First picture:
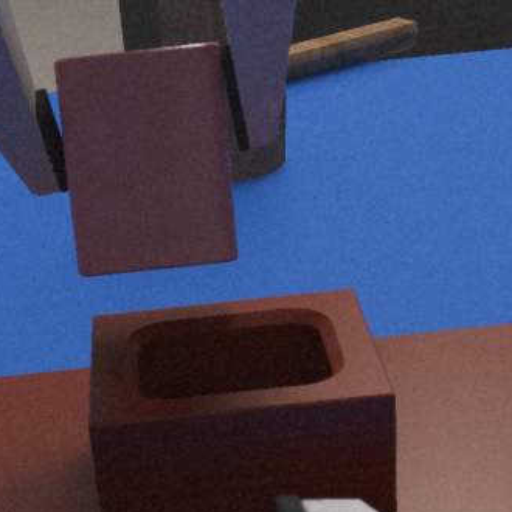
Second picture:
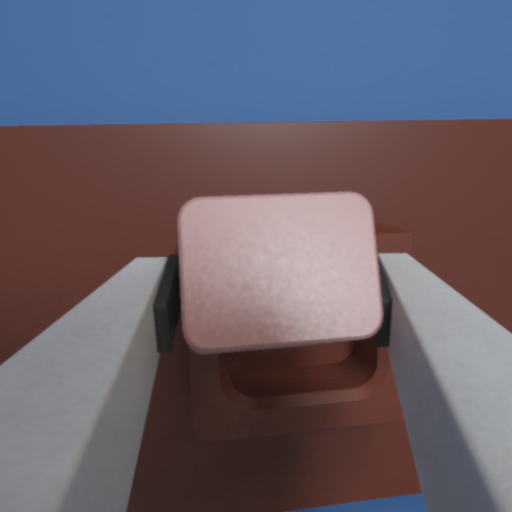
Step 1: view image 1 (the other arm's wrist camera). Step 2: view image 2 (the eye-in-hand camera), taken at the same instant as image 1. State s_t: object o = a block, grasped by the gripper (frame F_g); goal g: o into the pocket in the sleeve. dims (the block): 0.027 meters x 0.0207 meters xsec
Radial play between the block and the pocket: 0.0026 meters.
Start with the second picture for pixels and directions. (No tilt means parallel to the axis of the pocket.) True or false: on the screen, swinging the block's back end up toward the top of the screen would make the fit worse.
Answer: True
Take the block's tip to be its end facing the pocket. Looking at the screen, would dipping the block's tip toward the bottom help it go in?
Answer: No
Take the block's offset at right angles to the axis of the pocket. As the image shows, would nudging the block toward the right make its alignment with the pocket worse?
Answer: No
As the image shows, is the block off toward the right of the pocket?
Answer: No
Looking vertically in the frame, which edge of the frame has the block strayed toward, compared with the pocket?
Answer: The top edge
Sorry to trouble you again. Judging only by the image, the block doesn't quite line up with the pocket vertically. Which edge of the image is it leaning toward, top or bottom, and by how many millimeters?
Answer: Top, 12.1 mm
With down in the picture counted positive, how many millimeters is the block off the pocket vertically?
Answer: -12.1 mm
